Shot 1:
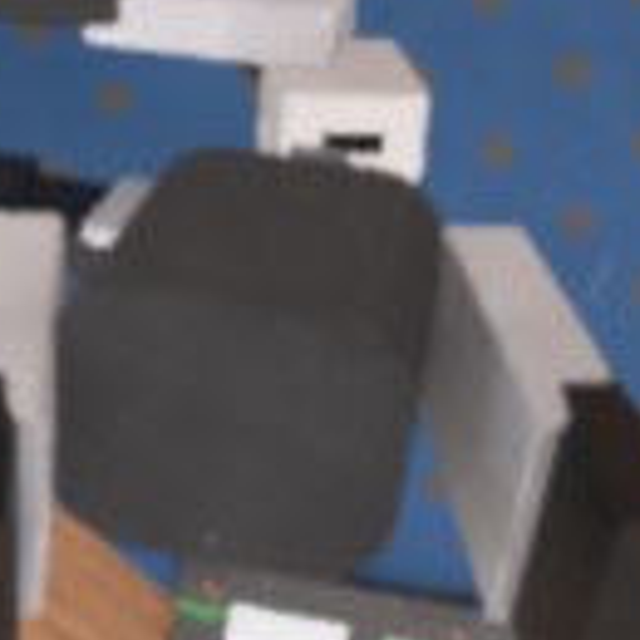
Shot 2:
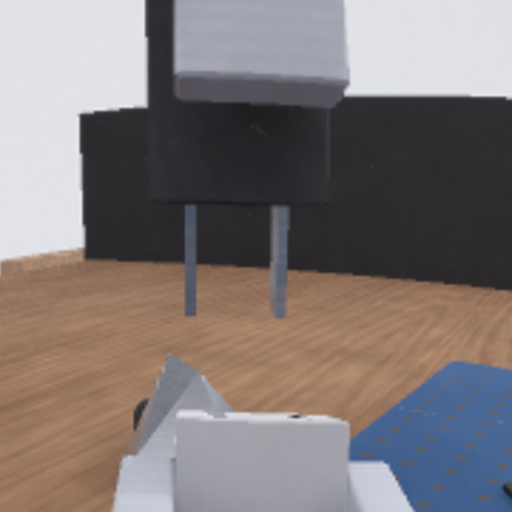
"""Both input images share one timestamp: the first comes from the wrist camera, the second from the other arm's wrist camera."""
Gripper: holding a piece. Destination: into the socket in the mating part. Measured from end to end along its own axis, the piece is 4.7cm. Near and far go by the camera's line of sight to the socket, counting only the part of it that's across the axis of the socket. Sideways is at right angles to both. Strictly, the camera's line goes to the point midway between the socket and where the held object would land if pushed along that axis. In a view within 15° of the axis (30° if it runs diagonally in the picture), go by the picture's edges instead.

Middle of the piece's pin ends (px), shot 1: [316, 208]
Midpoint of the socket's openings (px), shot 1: [347, 193]
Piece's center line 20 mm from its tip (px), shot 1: [284, 287]
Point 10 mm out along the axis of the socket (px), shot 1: [361, 228]
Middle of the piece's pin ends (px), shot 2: [233, 314]
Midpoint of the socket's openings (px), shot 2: [257, 415]
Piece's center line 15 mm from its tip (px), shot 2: [235, 210]
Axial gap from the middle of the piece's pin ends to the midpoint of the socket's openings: 15.0 mm
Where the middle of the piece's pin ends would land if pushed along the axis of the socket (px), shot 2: [231, 417]
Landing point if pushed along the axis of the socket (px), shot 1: [299, 155]
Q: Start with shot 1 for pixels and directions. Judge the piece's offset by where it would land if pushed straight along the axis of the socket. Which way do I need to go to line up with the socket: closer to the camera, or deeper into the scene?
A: Deeper into the scene.
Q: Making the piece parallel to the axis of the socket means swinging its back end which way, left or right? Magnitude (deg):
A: 14° right
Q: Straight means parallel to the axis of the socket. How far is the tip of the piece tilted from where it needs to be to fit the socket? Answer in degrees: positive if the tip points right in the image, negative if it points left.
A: +14°
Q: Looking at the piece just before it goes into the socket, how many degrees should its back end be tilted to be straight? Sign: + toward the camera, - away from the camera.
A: -8°
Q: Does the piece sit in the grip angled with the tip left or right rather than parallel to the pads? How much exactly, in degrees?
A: 16° right
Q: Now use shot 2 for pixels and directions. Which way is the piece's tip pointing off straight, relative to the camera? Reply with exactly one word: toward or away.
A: away
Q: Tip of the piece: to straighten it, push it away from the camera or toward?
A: Toward
